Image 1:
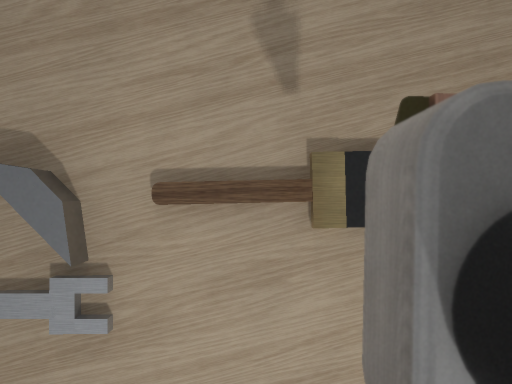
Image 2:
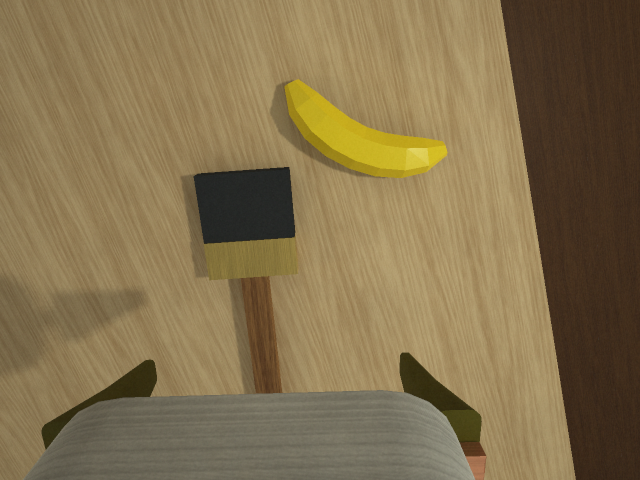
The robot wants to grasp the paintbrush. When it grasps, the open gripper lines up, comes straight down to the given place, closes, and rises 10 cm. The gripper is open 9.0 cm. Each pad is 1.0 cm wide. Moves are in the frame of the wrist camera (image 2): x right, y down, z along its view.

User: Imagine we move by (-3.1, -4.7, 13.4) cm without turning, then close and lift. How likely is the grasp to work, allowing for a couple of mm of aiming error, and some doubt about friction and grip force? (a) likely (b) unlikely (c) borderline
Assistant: a

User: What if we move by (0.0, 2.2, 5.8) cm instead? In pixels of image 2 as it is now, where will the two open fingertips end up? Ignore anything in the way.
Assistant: (198, 380) and (378, 375)

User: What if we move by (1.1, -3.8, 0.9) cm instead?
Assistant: (193, 265) and (424, 258)
